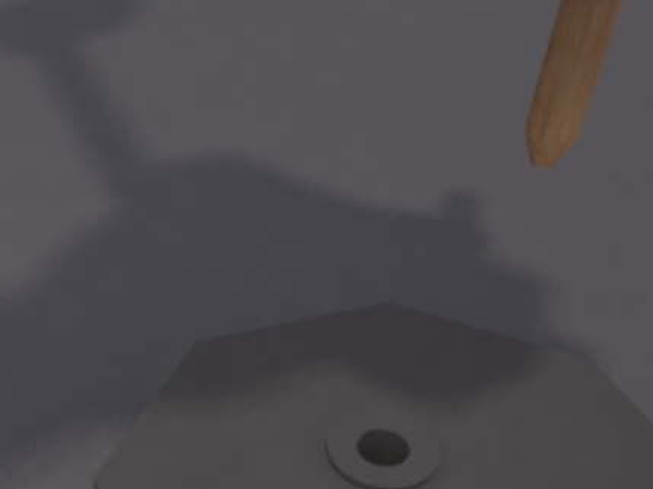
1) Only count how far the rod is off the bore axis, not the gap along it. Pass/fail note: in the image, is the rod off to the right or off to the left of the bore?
Off to the right
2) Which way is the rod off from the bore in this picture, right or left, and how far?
Right, 15.4 mm
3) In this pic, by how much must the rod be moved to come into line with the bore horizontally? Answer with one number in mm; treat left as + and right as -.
+15.4 mm
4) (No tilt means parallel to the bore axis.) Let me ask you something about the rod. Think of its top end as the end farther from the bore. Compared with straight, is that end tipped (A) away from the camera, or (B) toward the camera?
A
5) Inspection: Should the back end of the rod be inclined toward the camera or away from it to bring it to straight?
The back end should be inclined 6° toward the camera.
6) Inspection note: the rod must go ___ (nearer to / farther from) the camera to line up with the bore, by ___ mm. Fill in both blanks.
Nearer to, 41.3 mm
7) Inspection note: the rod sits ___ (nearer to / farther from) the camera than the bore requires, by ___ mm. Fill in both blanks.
Farther from, 41.3 mm
